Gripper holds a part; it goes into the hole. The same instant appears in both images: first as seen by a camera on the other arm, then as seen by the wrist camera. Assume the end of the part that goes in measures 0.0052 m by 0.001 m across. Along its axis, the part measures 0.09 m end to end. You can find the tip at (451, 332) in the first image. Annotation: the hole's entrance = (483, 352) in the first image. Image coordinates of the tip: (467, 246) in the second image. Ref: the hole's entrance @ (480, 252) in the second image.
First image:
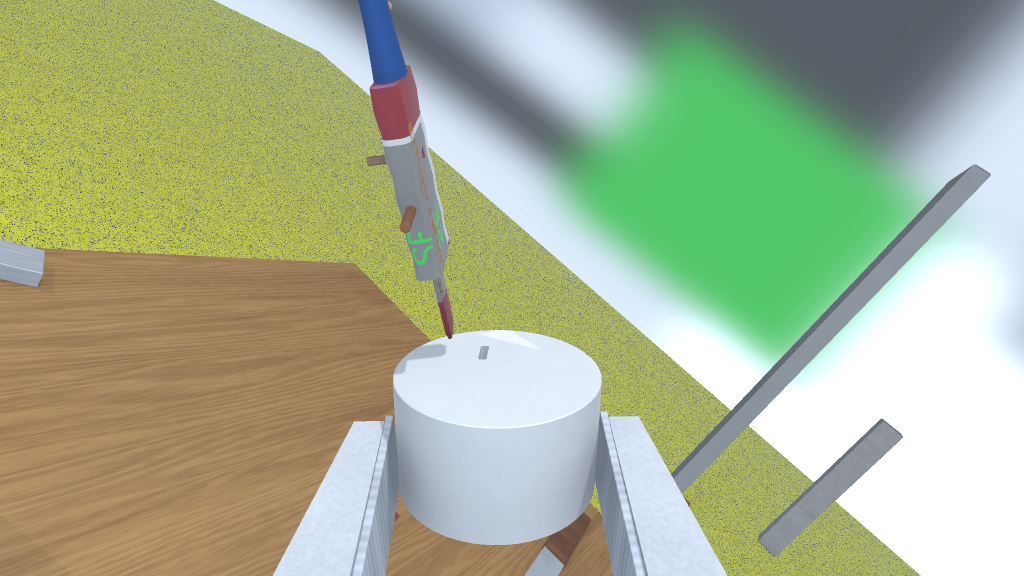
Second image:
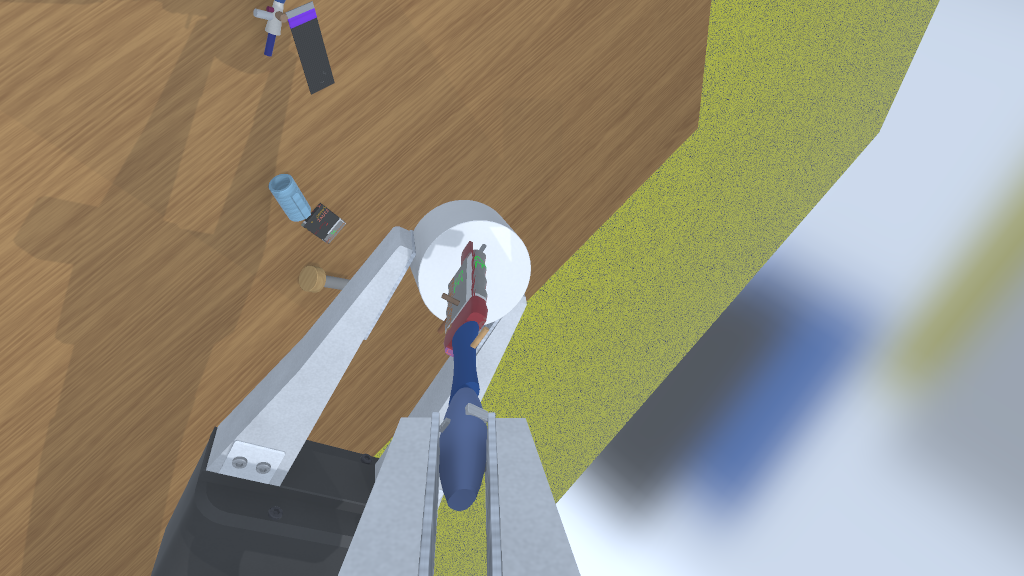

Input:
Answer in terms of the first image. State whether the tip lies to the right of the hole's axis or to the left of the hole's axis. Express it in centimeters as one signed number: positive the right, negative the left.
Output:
-0.57
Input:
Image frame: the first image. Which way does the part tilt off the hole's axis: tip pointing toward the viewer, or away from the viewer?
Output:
Away
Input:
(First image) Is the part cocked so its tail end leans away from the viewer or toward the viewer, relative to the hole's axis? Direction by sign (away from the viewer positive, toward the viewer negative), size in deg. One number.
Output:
-11.0
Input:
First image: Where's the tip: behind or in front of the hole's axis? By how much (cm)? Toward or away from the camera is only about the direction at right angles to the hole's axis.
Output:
Behind, 0.13 cm
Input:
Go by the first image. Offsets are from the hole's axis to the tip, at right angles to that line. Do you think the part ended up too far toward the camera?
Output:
No
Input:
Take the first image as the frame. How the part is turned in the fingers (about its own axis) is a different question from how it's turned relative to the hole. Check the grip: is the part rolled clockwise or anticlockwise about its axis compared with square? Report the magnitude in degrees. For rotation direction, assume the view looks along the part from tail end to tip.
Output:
Clockwise, 30.5 degrees
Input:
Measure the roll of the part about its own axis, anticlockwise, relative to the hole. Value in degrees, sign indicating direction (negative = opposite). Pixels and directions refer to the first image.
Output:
1.9
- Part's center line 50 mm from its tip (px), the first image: (381, 35)
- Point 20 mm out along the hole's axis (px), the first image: (483, 243)
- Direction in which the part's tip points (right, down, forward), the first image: [0.14, 0.85, 0.52]
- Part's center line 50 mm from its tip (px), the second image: (465, 350)
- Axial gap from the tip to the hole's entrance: 0.33 cm
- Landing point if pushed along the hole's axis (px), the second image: (464, 241)
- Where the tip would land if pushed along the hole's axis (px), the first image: (451, 350)
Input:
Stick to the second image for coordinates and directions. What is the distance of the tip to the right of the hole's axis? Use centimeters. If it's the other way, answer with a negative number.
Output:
-0.45
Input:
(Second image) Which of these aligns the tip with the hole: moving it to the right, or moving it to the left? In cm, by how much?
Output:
Right, 0.45 cm
